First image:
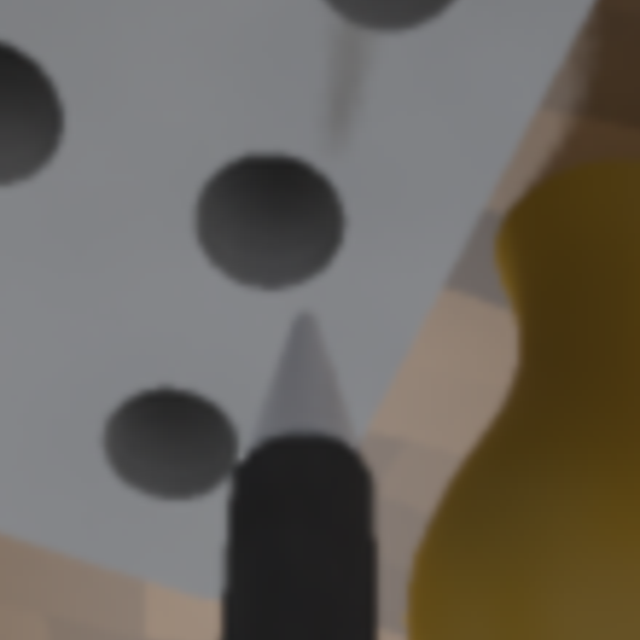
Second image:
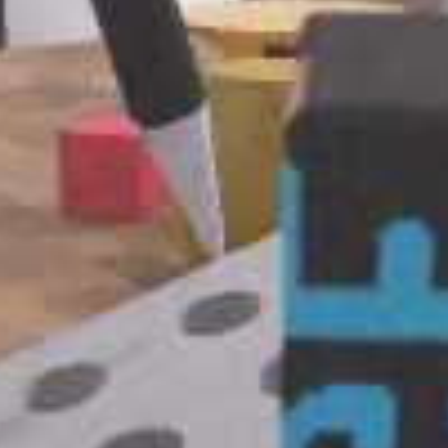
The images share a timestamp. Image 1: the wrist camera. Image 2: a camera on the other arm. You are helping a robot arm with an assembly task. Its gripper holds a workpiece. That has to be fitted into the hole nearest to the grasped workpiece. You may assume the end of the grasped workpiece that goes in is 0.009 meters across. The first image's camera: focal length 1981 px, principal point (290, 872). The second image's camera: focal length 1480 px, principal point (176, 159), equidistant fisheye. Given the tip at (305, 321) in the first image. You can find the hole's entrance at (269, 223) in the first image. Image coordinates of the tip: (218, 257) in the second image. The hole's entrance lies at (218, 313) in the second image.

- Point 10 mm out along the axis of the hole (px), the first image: (264, 299)
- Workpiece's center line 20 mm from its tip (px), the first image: (302, 484)
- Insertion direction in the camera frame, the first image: [0.03, -0.75, 0.66]
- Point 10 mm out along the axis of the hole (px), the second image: (197, 241)
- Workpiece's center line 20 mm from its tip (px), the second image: (171, 113)
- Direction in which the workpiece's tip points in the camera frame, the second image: [0.30, 0.89, 0.34]
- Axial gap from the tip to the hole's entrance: 4.7 mm
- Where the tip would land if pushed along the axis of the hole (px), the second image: (228, 290)
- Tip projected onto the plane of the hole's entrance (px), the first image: (307, 286)
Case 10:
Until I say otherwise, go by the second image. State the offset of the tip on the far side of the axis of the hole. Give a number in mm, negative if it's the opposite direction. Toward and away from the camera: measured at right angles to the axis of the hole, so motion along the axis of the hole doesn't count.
+5.5
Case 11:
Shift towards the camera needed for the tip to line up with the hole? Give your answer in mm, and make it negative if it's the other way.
+5.5
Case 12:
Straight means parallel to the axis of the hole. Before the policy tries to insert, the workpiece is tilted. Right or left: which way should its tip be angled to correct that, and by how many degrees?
Left, 1.7 degrees
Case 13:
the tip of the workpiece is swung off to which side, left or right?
right
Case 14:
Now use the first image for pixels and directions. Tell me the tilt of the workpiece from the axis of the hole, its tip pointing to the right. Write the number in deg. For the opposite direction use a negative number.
-0.7
